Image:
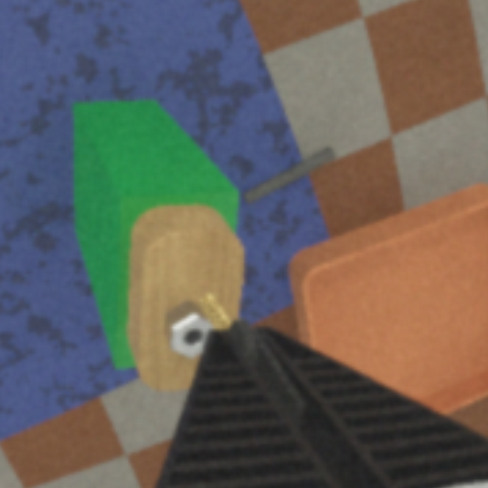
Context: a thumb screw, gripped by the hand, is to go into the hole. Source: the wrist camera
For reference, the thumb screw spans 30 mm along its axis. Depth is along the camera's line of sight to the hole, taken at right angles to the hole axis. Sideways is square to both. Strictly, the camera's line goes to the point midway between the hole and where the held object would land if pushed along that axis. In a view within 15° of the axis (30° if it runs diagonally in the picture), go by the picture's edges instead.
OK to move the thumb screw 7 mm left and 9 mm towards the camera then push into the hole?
No. That move goes the wrong way. Move the thumb screw 7 mm left and 9 mm away from the camera. Then slide it straight in.
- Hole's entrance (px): x=193, y=337
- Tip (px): x=207, y=300
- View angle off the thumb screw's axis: 35 degrees
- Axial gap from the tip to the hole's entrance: 2 mm
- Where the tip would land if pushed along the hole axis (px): x=204, y=296
